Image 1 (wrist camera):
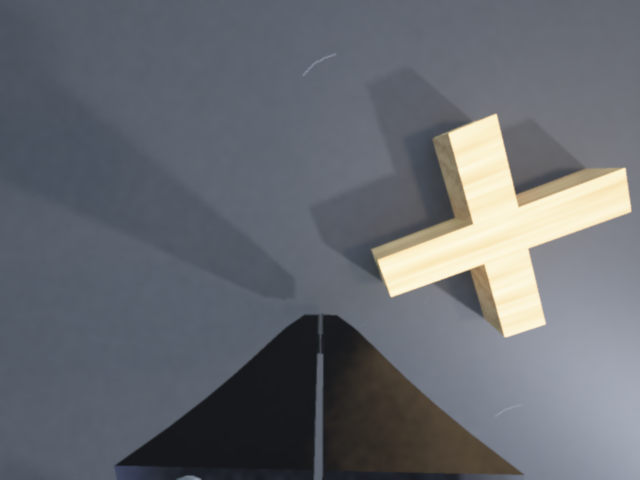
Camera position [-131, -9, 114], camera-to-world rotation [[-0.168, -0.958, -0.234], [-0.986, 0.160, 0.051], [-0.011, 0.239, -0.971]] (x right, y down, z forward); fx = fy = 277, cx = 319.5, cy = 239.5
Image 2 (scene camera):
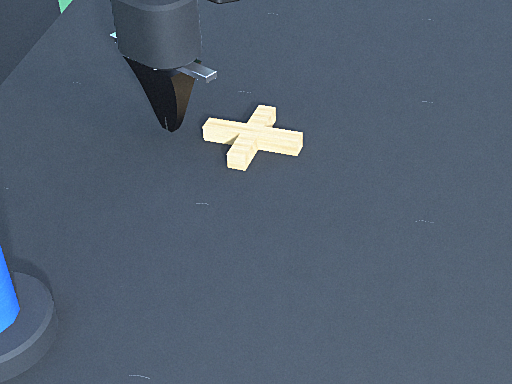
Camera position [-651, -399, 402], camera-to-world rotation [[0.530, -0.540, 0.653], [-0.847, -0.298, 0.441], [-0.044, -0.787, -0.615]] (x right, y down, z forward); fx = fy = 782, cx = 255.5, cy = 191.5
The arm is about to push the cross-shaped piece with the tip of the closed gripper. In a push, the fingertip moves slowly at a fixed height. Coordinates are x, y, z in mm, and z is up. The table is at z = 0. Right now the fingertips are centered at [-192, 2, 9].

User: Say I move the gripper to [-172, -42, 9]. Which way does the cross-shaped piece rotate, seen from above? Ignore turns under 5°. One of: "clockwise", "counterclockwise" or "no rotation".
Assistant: no rotation
